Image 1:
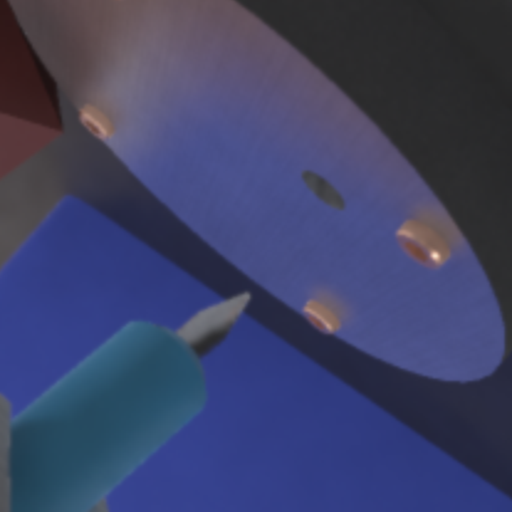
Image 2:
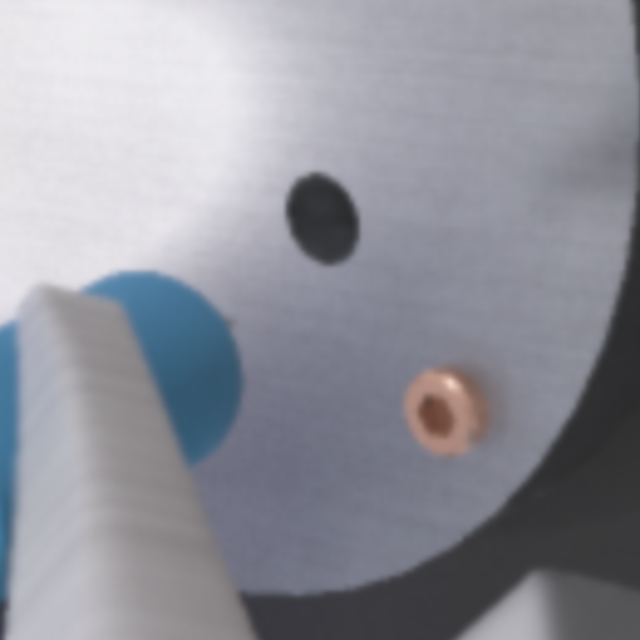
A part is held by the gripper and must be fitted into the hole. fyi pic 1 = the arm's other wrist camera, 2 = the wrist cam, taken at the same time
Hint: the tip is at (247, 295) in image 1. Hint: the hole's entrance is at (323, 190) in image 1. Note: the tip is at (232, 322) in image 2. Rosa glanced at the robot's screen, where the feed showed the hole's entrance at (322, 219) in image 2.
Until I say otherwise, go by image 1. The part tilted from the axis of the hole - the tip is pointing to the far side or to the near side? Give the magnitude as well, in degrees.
Far side, 21°
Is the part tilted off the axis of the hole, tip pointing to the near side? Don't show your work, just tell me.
No
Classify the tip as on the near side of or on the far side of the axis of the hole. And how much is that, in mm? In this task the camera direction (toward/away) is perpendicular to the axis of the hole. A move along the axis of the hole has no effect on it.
Near side, 7 mm
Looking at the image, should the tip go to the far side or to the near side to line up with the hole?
Far side
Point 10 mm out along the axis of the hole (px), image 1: (271, 248)
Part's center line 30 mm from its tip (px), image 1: (78, 440)
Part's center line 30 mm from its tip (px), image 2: (49, 428)
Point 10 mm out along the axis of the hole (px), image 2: (234, 255)
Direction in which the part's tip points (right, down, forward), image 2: [0.44, -0.27, 0.86]
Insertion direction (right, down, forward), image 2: [0.73, -0.34, 0.60]
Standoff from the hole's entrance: 18 mm
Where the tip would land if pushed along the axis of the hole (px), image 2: (395, 251)
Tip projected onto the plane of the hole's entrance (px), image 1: (345, 184)
